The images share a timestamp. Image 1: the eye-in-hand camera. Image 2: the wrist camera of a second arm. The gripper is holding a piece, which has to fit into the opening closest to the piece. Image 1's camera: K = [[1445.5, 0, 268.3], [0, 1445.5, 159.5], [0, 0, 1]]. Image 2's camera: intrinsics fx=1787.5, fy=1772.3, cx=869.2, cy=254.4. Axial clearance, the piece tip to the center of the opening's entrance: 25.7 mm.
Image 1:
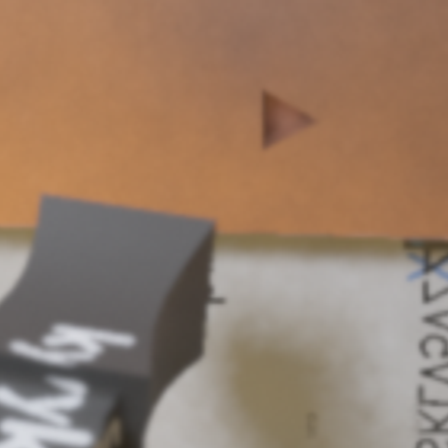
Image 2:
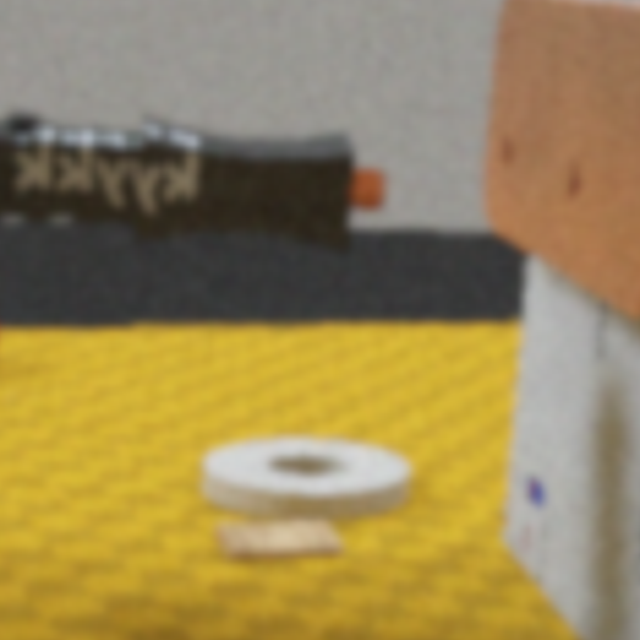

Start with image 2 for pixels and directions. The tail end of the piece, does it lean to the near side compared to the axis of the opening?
no
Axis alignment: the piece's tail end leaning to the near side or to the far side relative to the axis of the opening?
far side
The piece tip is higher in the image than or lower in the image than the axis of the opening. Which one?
lower
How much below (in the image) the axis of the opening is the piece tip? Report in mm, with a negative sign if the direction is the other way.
4
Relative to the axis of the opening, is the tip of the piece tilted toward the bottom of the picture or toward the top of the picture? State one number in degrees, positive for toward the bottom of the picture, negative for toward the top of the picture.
0
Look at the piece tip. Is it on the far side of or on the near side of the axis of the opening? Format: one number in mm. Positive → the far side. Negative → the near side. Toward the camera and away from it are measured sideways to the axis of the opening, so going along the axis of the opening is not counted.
14
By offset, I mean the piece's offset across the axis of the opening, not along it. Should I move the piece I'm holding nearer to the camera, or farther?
I should move it nearer.
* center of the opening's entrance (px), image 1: (281, 120)
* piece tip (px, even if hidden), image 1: (135, 253)
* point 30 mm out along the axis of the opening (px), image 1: (262, 228)
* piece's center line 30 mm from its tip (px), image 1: (53, 411)
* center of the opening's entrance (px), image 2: (574, 181)
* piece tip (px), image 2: (383, 193)
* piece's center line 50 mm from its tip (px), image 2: (22, 170)
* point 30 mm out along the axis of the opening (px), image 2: (372, 168)
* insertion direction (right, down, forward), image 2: [0.90, 0.05, 0.44]
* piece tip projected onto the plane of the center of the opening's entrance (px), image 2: (548, 203)
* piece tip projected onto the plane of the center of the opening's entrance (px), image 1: (168, 159)
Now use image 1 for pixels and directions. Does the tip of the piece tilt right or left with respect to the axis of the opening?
right
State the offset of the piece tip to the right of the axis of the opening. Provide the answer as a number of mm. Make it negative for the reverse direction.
-12
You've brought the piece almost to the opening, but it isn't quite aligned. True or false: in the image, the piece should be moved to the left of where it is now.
False
